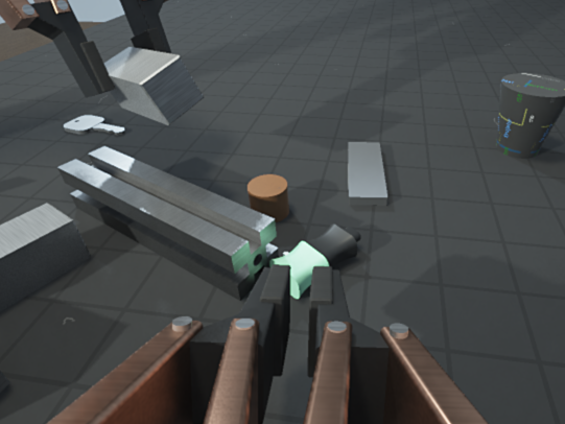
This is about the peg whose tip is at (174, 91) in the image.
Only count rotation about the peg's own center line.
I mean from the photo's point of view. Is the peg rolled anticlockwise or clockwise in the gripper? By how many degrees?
anticlockwise, 18°
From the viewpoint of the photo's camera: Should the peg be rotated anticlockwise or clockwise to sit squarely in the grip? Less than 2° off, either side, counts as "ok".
clockwise
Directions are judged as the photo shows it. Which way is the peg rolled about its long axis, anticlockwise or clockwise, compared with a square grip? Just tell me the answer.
anticlockwise
